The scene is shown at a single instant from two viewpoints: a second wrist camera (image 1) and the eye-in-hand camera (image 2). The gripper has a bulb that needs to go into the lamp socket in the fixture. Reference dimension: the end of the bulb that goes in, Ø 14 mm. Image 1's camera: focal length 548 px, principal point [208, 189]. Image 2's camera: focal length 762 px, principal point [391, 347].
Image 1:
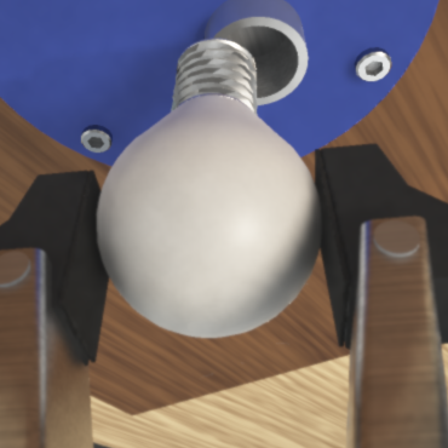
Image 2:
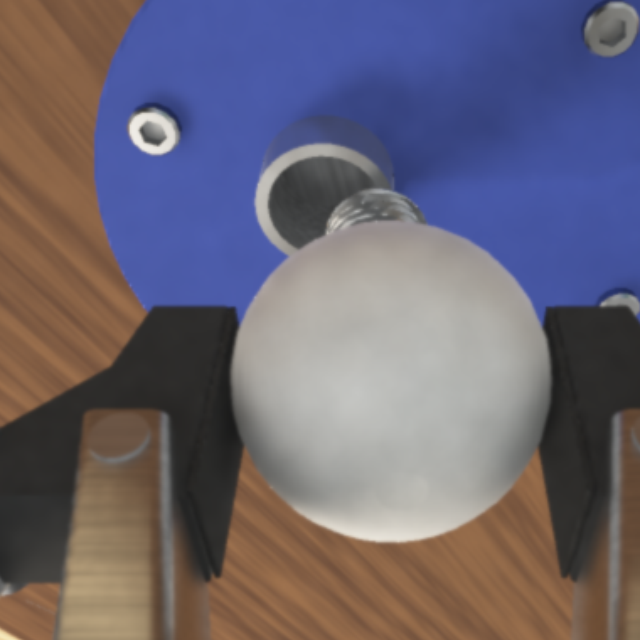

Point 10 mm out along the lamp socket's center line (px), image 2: [321, 250]
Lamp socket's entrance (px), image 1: [255, 64]
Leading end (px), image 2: [376, 235]
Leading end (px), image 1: [216, 68]
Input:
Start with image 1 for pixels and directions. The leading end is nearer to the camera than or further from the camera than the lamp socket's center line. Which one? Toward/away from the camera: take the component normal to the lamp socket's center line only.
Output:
Nearer
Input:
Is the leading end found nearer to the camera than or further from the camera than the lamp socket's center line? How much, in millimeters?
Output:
1.8 mm nearer
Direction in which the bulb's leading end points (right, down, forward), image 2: [-0.06, -0.56, 0.82]
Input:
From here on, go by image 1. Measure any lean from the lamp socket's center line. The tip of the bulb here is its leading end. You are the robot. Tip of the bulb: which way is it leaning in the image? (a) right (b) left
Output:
a
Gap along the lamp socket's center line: 3.3 mm
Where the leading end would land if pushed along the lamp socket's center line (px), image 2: [376, 222]
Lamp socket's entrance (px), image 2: [325, 208]
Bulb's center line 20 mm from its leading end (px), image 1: [212, 157]
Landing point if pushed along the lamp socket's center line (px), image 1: [216, 57]
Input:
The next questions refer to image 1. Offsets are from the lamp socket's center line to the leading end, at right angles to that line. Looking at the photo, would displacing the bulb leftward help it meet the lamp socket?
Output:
No
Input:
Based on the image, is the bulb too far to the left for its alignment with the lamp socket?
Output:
Yes
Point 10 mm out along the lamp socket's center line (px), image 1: [258, 98]
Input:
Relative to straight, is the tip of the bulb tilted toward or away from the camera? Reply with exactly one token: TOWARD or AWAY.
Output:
TOWARD
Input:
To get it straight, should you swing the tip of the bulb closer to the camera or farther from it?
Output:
farther
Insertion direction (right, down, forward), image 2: [-0.02, -0.65, 0.76]
